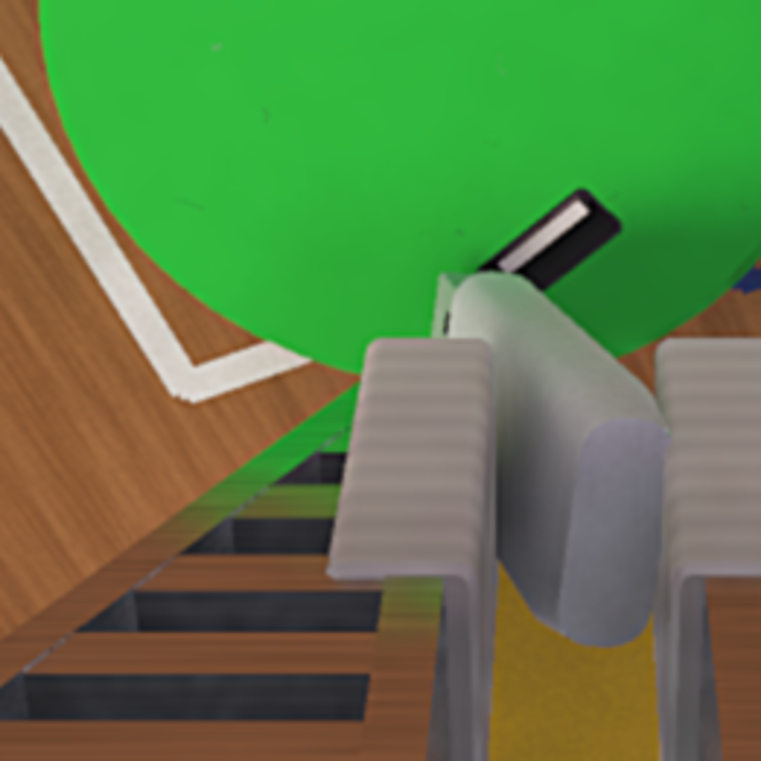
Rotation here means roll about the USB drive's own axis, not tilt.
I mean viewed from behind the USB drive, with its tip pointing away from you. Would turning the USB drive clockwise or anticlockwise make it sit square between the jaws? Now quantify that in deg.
8 degrees anticlockwise

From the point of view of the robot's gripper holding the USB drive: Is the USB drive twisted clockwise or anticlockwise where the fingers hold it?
Clockwise
